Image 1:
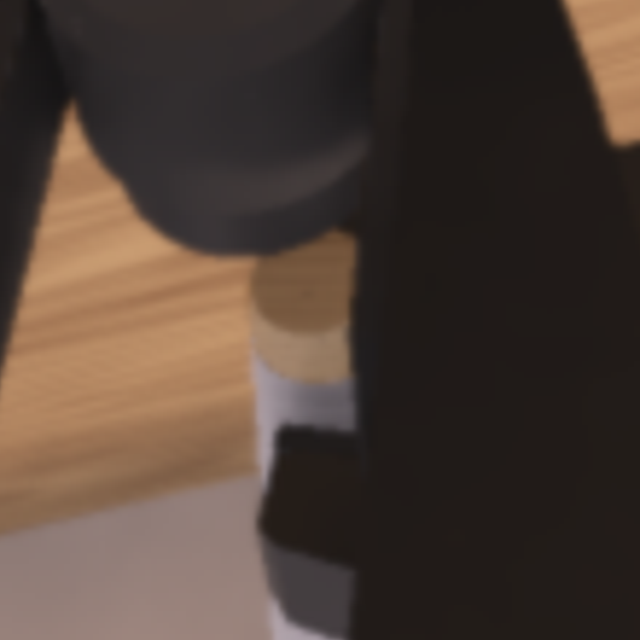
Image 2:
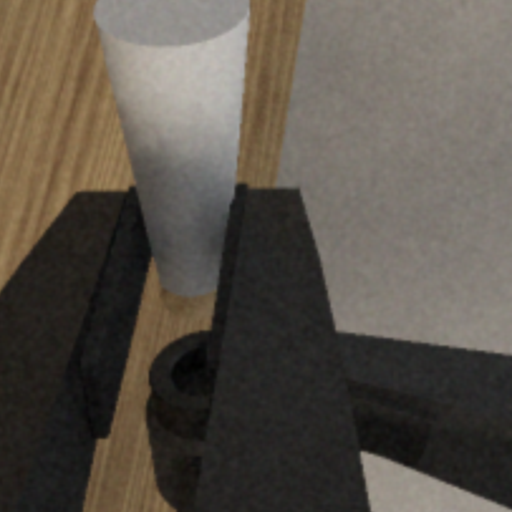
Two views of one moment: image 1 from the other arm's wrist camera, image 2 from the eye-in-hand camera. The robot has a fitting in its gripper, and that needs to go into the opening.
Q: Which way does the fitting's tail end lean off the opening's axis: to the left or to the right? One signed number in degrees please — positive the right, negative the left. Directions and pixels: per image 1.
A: 1

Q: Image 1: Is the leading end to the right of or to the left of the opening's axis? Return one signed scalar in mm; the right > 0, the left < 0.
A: 1.9

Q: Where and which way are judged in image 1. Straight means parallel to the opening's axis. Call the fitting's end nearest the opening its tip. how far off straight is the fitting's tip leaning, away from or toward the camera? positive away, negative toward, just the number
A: +3°

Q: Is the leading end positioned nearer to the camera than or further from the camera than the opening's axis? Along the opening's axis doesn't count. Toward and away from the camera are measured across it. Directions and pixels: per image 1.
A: nearer

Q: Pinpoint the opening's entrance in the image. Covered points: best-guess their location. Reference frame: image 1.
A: (253,144)

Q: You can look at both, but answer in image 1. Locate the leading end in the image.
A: (312,281)

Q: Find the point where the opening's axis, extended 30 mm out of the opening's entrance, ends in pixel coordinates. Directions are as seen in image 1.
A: (303,372)

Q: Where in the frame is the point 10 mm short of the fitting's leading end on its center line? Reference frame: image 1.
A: (330,359)

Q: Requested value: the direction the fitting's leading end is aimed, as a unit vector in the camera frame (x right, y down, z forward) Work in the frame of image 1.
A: [-0.06, -0.70, -0.71]

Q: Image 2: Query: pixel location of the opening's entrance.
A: (205,368)

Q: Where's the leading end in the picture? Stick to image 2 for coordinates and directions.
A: (195,298)

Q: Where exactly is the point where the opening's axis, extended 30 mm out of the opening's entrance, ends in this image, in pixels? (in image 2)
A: (185,215)

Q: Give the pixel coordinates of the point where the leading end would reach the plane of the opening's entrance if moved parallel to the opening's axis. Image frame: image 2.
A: (205,378)

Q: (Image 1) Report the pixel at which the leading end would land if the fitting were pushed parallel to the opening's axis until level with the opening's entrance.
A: (285,151)
